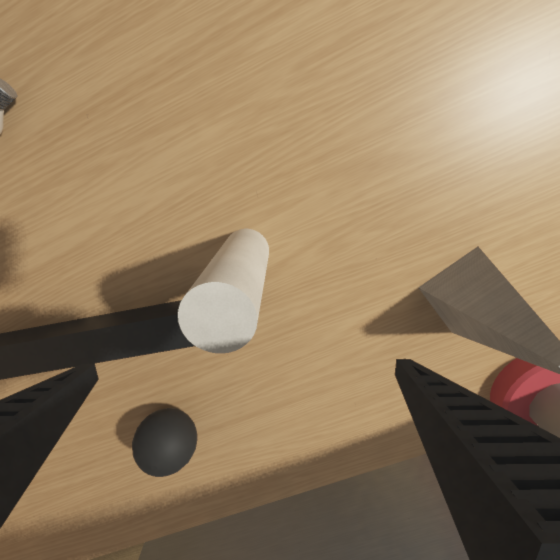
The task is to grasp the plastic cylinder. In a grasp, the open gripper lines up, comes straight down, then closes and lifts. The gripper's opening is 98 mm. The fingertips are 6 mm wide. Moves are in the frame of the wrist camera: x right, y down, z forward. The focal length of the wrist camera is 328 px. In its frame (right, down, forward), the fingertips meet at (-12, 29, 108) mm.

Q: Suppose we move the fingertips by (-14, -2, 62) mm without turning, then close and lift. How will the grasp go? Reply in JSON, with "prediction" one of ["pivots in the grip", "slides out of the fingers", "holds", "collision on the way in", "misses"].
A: {"prediction": "slides out of the fingers"}

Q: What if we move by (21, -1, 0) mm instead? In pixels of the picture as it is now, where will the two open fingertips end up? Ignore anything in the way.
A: (160, 367) and (460, 362)
